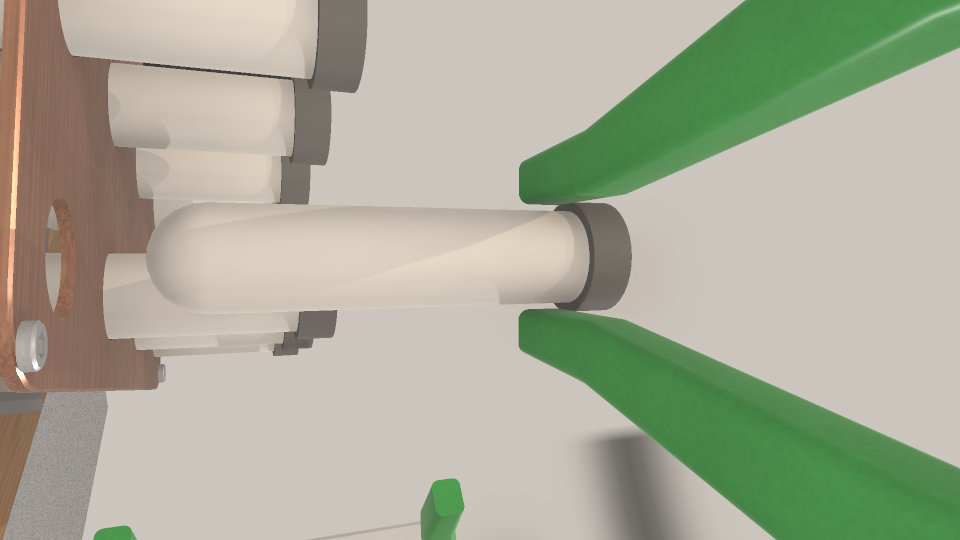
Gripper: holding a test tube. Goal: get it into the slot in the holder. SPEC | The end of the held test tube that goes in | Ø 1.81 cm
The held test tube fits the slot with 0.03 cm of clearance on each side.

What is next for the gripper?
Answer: It's lined up and straight, so push it straight in.
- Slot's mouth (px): (61, 258)
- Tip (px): (147, 258)
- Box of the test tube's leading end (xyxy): [146, 247, 149, 269]
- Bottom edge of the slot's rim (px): (62, 320)
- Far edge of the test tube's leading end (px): (148, 258)
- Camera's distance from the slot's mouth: 11.4 cm
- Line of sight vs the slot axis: 78°
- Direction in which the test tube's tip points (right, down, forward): [-0.93, 0.01, -0.36]
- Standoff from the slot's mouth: 11.5 mm
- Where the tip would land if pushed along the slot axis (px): (61, 258)
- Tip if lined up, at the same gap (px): (147, 258)
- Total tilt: 0°
